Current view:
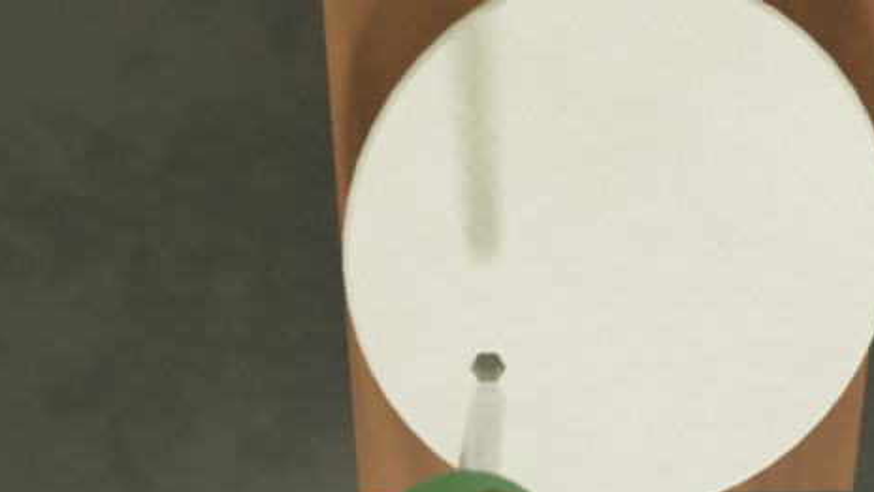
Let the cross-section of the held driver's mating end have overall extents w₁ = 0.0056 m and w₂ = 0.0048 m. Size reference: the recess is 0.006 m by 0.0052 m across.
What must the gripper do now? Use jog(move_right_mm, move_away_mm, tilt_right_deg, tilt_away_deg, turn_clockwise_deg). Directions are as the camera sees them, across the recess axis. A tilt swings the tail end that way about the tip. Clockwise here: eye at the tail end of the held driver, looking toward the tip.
jog(0.0, 0.0, 2, 1, 0)
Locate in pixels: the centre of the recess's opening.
(488, 367)
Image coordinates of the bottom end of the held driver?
(487, 397)
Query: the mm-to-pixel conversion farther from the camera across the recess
5.9
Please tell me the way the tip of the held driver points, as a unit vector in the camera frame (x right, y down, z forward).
[0.00, -0.41, 0.91]
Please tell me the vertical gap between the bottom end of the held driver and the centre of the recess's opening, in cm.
1.4
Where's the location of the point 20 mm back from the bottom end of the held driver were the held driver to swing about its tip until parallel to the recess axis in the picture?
(486, 448)
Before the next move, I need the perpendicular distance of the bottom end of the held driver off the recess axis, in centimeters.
0.0
